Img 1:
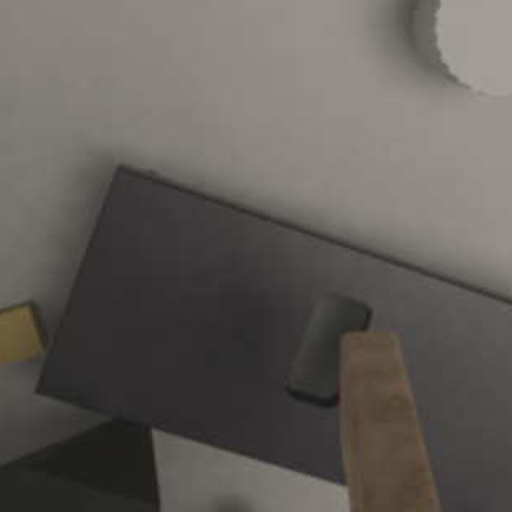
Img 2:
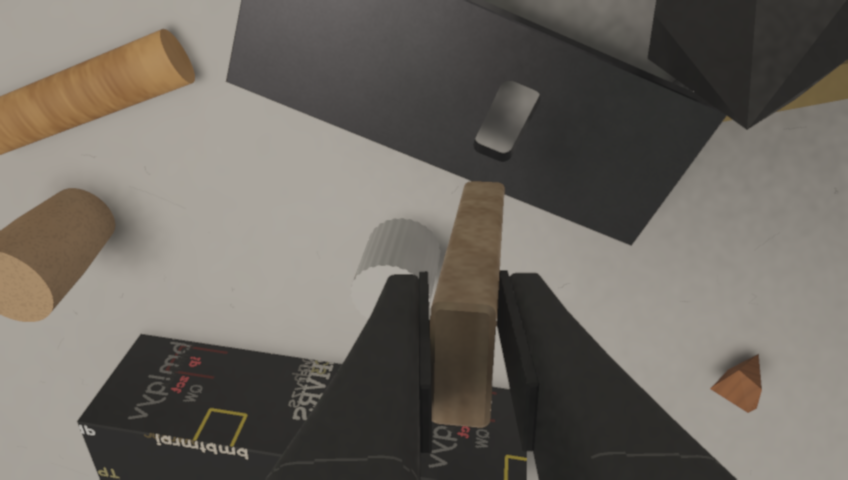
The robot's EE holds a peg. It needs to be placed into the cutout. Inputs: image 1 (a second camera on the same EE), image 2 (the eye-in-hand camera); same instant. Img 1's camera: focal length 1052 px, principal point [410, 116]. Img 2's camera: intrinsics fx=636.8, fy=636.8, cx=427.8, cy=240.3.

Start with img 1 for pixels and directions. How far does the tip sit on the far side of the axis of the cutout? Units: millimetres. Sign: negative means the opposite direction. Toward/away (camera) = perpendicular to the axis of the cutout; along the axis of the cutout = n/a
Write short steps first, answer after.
Img 1: tip at [367, 384], cutout at [329, 350]
Img 2: tip at [482, 224], cutout at [505, 122]
Let g be the gap along the axis, d the offset away from img 1's camera, and s the offset to the right in img 1
s ≈ 5.0 mm
In img 1 it looks 6.7 mm out along the axis: 0.32 g + 0.95 d - 0.03 s = 6.7
In img 2 it looks 22.8 mm out along the axis: 0.41 g - 0.88 d + 0.24 s = 22.8
Solving: g = 39.6 mm, d = -6.1 mm
Answer: -6.1
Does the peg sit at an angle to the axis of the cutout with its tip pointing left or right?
right
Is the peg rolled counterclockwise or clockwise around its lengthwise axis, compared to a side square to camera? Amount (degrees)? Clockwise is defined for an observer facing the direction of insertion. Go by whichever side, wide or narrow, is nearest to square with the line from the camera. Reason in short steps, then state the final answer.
Across its tip, its midline runs from [344, 386] to [390, 383]
Square to the camera, that would run from [345, 389] to [390, 380]
So it's rolled about 9° clockwise
Answer: clockwise, 9°
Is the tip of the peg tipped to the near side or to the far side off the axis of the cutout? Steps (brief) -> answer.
If it were straight, the peg would be seen about 21° from end-on
It's seen about 34° from end-on
Its tail end leans 34 - 21 = 13° to the far side, so its tip points to the near side
Answer: near side
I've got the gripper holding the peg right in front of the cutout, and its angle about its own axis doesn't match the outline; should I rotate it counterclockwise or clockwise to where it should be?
Rotate it 22° clockwise.
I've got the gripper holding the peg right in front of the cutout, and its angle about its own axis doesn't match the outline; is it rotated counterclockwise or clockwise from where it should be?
It's rotated 22° counterclockwise from where it should be.
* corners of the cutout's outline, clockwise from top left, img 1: [322, 288], [376, 306], [335, 412], [281, 395]
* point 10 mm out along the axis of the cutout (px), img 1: [333, 367]
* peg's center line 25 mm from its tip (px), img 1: [387, 487]
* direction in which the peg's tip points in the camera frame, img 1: [-0.14, -0.33, 0.93]
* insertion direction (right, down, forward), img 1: [-0.15, -0.10, 0.98]
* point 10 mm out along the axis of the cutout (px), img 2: [504, 139]
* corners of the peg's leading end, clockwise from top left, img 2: [467, 183], [501, 185], [496, 262], [465, 260]
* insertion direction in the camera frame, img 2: [0.14, -0.57, 0.81]
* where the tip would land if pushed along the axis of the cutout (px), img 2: [492, 146]
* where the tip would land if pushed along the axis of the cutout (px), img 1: [345, 314]
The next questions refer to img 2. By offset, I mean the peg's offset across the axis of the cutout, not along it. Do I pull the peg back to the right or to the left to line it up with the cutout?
right
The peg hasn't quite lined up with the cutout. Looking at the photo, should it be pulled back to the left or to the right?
It should be pulled back to the right.
